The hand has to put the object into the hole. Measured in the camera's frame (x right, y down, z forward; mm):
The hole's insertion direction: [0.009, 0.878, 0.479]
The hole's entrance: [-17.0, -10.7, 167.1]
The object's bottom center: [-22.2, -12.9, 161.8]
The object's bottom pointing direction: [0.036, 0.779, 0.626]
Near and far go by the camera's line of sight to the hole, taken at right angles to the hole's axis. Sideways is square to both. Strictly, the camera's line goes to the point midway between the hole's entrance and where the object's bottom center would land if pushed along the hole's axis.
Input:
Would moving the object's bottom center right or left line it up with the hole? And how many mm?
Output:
Right, 5.6 mm

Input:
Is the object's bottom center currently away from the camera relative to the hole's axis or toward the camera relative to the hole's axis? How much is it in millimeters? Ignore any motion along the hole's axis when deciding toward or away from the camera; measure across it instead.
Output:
Toward, 2.9 mm

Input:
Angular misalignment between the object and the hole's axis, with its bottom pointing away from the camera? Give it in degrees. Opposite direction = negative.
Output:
10

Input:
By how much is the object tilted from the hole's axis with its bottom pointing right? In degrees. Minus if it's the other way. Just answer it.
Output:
3
